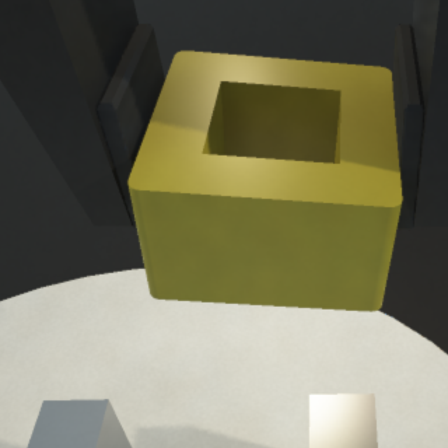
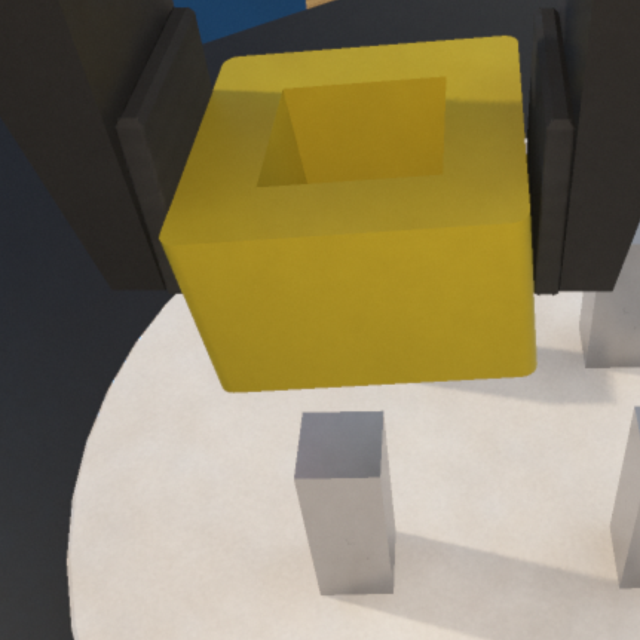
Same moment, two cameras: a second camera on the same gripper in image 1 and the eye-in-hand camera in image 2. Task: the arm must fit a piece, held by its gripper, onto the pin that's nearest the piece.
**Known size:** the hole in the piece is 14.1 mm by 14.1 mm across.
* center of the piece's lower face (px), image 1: [275, 227]
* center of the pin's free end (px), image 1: [343, 422]
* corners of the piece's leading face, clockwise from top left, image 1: [188, 156], [375, 170], [382, 314], [147, 300]
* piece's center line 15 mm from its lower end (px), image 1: [276, 129]
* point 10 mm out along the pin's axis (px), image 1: [342, 387]
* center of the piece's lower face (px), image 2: [387, 279]
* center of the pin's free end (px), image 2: [340, 443]
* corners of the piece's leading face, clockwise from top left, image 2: [268, 201], [524, 183], [538, 378], [219, 396]
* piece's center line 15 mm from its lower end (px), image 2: [359, 142]
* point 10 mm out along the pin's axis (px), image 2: [331, 391]
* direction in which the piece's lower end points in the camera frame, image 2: [0.08, 0.69, 0.72]
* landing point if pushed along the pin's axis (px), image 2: [405, 495]
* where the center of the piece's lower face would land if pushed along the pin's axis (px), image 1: [291, 381]
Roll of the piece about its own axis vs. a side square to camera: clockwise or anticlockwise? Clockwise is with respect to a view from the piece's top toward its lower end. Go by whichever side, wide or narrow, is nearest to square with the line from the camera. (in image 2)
clockwise
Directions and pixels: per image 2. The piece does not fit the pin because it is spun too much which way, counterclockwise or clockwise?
clockwise
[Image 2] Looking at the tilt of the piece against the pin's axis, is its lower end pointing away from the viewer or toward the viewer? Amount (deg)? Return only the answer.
toward, 1 degree
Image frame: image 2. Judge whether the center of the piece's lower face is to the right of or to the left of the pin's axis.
right
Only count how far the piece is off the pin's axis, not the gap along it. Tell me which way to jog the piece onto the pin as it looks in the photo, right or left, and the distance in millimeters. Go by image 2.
Left, 7.1 millimeters
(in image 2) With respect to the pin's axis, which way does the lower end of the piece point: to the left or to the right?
right
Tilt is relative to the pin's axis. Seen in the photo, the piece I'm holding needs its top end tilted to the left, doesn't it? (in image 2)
No
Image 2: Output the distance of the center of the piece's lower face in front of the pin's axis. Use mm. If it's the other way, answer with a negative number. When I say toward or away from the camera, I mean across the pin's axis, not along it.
9.1
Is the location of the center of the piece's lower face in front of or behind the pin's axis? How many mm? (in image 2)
in front, 9.1 mm
